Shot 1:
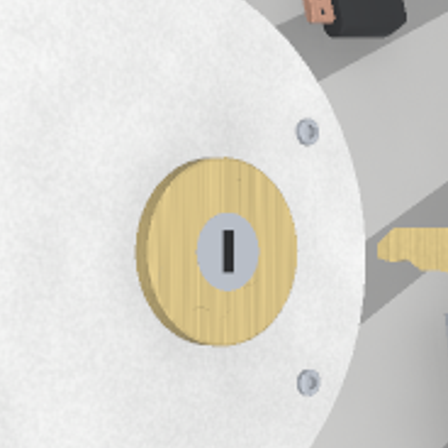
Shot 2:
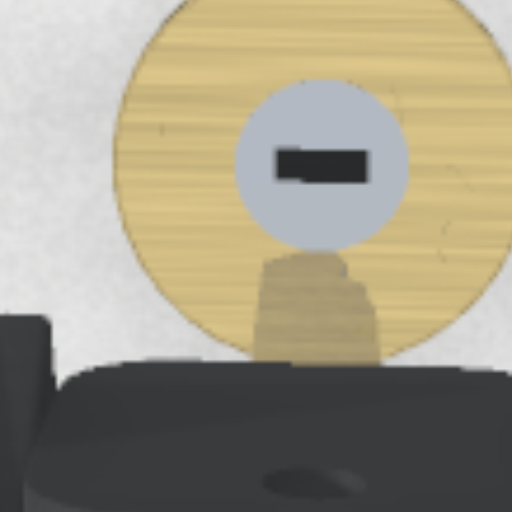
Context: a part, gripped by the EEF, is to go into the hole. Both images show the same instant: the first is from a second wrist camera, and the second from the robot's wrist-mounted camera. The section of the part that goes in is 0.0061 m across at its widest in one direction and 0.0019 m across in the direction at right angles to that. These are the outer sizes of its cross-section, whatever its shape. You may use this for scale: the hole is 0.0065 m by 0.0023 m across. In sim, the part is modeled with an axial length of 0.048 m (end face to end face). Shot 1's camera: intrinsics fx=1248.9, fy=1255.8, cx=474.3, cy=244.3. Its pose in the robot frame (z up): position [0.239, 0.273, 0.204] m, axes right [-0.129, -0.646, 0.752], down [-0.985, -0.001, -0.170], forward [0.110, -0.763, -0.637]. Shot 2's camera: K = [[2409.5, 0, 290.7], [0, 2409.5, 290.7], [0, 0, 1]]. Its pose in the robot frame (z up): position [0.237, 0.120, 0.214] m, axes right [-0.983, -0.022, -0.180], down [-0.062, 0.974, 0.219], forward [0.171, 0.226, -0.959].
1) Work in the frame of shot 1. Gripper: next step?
It's lined up and straight, so guide it straight in.
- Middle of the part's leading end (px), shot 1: (381, 251)
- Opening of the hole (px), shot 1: (228, 251)
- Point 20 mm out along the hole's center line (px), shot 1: (316, 251)
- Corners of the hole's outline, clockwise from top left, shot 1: (222, 230), (234, 230), (234, 272), (222, 272)
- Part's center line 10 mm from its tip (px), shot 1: (435, 250)
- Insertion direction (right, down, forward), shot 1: [-0.76, 0.01, 0.65]
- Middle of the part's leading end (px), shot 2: (319, 268)
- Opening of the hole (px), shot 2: (321, 165)
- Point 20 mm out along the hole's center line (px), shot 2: (320, 223)
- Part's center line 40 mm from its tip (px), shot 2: (313, 488)
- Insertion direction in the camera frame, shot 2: [0.02, -0.23, 0.97]
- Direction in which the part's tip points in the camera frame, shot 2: [0.02, -0.23, 0.97]
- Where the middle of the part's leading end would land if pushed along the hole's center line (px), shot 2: (321, 164)
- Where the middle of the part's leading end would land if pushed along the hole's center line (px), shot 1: (228, 251)
